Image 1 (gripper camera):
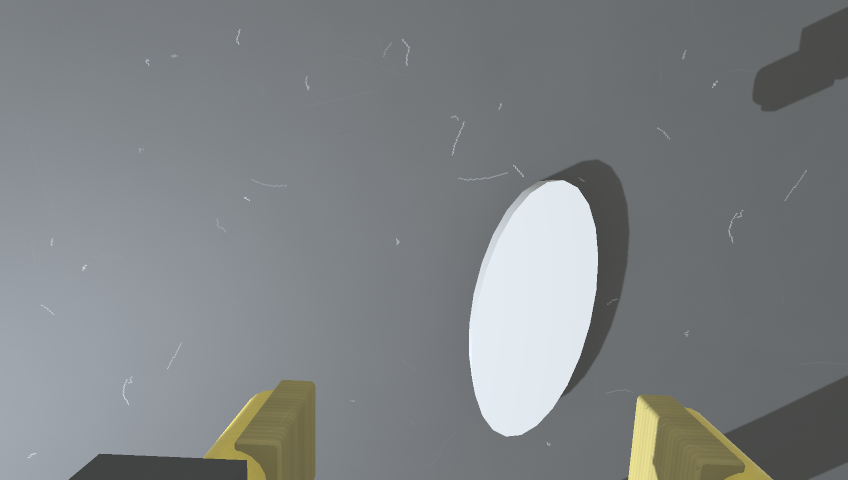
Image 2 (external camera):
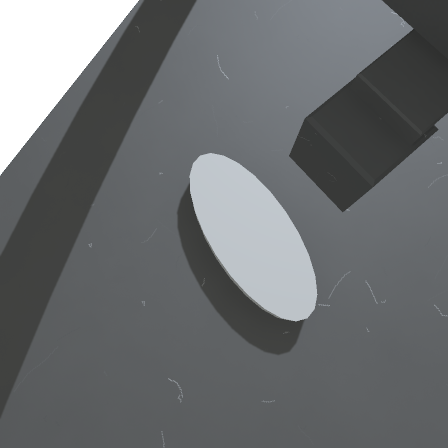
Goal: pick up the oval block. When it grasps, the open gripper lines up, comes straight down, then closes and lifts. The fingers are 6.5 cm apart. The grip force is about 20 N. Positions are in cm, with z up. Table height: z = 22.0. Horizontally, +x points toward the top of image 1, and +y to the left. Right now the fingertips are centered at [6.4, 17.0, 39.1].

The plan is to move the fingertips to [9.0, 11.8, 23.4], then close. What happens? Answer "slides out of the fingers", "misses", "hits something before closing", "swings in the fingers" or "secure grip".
secure grip

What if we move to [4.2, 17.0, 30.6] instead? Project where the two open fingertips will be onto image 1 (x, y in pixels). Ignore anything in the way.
[373, 360] and [534, 366]

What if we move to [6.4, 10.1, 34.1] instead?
[574, 343] and [783, 351]
